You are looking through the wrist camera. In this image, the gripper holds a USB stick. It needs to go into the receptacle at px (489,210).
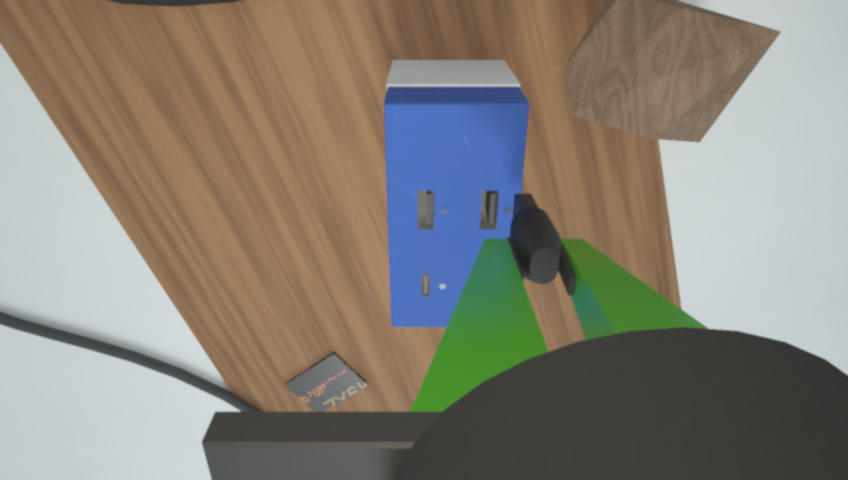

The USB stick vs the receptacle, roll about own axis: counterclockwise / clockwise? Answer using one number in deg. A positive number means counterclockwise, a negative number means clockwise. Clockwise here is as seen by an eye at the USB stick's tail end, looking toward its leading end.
0
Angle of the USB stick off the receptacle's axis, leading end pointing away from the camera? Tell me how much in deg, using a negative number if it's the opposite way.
3
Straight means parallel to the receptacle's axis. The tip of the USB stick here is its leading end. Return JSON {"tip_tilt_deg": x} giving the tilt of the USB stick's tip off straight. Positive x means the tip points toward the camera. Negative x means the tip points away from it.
{"tip_tilt_deg": -3}
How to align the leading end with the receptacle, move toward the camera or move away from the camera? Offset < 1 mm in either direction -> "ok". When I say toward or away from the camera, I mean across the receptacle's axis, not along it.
Away
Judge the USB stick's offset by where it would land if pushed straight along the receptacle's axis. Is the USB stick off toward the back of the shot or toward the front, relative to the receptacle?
Toward the front
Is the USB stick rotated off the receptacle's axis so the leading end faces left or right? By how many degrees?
Left, 2°
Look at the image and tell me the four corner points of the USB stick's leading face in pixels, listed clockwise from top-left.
[514, 193], [531, 192], [527, 234], [511, 234]
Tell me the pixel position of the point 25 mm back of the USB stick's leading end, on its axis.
[539, 256]
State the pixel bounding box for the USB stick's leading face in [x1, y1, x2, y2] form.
[511, 192, 531, 234]
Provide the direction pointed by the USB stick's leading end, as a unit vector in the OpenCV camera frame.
[-0.01, -0.42, 0.91]
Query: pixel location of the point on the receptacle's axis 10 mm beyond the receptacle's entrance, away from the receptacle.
[493, 226]
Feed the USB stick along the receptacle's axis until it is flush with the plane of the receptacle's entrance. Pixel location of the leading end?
[514, 196]
